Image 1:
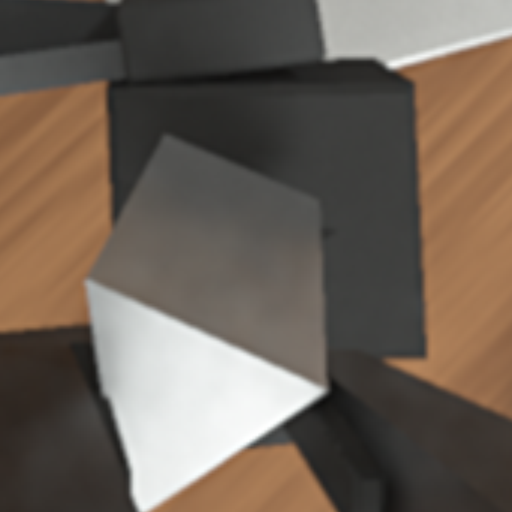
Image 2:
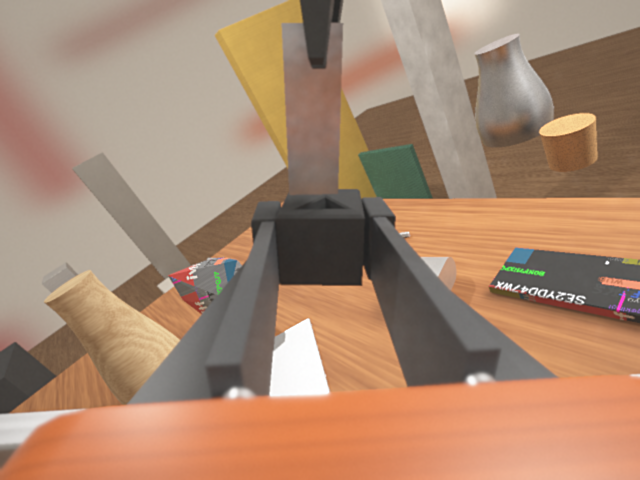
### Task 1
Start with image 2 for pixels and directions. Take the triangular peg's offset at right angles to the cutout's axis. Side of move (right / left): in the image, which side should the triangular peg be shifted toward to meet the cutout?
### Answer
Right
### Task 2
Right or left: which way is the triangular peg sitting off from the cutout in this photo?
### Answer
left
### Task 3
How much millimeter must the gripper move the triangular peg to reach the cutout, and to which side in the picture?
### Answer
3.8 mm to the right
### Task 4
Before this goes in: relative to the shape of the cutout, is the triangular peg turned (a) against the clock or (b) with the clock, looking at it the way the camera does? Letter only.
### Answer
a
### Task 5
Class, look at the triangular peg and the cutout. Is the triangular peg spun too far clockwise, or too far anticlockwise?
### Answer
anticlockwise
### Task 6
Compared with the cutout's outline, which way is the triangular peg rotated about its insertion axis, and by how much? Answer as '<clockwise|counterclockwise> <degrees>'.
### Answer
counterclockwise 6
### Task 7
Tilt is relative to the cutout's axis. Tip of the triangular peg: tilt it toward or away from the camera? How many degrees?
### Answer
Toward, 7°
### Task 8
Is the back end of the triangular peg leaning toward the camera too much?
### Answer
Yes
